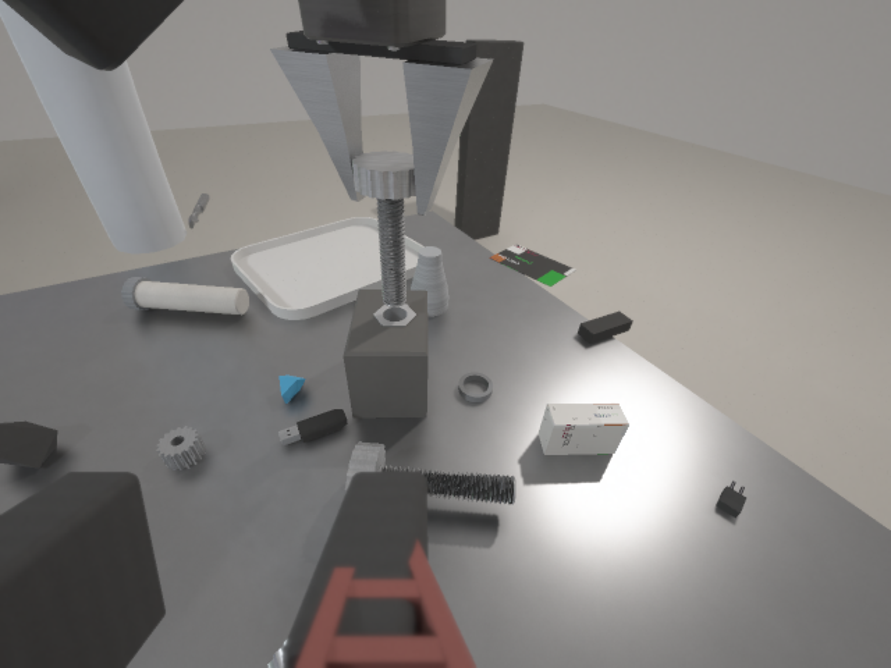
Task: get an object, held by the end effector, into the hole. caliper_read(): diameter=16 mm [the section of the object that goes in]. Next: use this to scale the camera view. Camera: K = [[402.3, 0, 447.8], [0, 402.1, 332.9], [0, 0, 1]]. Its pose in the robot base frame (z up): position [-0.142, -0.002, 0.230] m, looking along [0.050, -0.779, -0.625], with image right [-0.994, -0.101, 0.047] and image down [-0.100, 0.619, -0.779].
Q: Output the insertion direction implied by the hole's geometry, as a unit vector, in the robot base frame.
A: [0.00, 0.00, -1.00]
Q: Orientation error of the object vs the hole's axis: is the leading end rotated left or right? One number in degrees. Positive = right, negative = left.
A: 0
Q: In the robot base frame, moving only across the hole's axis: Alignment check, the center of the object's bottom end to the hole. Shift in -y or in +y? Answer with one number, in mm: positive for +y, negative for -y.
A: 0.2
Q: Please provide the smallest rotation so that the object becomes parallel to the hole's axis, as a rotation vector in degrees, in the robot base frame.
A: [0, 0, 0]
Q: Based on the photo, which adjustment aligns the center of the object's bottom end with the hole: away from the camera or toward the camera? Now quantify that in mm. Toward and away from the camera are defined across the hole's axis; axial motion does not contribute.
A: toward, 0.2 mm
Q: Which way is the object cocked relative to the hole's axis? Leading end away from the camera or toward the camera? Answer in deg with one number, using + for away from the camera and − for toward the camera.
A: 0
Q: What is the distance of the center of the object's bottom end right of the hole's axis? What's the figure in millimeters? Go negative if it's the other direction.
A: 0.1
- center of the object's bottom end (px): [394, 301]
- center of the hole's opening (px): [395, 314]
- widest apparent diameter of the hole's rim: 25 px
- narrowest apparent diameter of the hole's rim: 14 px
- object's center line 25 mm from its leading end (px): [393, 268]
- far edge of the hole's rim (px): [394, 307]
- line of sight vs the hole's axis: 54°
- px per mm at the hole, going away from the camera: 0.9
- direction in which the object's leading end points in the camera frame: [-0.05, 0.78, 0.62]
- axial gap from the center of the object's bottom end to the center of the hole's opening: 10.8 mm
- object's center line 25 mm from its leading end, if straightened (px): [393, 268]
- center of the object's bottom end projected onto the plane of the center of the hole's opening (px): [395, 314]
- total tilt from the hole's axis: 0°
